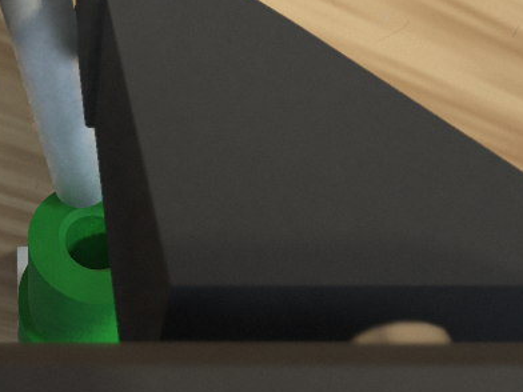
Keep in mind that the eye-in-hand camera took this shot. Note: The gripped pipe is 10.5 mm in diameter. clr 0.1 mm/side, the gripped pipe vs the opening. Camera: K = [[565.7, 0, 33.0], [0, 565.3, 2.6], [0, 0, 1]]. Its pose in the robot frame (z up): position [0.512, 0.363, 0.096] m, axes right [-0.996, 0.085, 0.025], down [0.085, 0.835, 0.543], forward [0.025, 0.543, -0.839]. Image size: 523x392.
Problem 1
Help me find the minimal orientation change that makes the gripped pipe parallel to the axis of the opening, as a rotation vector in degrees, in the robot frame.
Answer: [-1, 0, -12]
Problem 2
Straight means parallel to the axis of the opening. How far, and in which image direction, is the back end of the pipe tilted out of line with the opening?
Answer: 12.3° to the left
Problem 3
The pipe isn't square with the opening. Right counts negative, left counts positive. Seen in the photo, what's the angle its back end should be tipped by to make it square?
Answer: -12.3°
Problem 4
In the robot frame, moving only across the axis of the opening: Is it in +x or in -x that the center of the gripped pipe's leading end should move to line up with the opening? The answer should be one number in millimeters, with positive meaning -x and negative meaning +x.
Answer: 1.5
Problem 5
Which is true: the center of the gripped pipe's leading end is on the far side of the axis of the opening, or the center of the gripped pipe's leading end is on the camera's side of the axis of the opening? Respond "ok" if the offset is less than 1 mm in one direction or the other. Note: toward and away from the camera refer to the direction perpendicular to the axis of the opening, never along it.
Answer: far side
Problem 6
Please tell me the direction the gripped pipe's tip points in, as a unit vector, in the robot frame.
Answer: [-0.13, 0.99, 0.02]
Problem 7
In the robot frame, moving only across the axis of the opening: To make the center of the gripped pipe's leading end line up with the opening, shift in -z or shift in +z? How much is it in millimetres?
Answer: +z, 8.4 mm
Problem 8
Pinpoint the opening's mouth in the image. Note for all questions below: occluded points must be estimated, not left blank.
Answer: [95, 237]
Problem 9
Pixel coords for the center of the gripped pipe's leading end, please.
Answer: [82, 183]
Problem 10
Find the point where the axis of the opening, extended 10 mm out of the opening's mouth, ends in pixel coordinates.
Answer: [99, 200]
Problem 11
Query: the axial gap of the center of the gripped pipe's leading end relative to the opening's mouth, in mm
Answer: 3.9 mm
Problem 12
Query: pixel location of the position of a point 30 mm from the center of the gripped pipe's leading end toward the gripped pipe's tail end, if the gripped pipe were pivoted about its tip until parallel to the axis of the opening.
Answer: [92, 54]
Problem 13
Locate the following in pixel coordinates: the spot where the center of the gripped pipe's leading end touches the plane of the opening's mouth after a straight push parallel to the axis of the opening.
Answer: [82, 197]
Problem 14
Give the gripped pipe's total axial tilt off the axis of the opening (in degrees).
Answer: 12.4°
